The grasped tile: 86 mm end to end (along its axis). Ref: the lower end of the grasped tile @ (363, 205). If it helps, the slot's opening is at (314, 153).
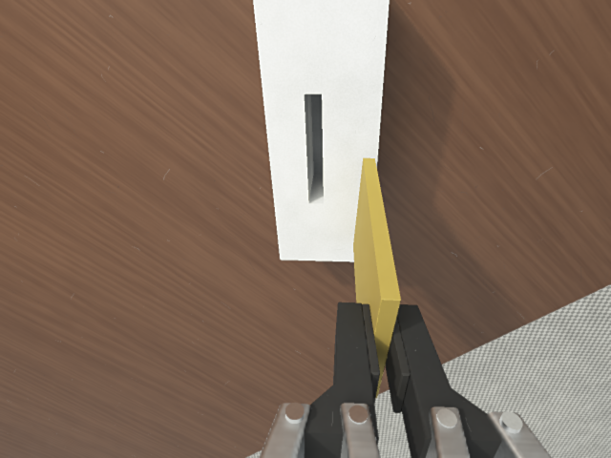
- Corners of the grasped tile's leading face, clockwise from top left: (362, 157), (374, 158), (363, 246), (353, 245)
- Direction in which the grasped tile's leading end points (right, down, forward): [0.06, -0.61, 0.79]
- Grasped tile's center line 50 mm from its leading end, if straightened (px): (366, 272)
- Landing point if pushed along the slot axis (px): (362, 203)
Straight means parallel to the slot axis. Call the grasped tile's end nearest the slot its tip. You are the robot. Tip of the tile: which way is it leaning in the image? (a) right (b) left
b
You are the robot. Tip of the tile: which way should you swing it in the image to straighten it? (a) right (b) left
a
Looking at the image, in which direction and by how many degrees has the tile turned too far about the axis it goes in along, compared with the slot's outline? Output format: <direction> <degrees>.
clockwise 3
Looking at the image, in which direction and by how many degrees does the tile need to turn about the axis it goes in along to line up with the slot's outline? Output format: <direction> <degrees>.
counterclockwise 3
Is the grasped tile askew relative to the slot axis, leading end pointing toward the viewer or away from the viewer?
Toward
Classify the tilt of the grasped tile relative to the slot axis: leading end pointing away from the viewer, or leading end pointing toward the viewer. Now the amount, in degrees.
Toward, 2°
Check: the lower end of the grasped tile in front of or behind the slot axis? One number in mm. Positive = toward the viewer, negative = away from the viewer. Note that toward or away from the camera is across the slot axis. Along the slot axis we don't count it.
-26
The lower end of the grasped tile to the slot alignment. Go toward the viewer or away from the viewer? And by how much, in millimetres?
Toward, 26 mm
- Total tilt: 3°
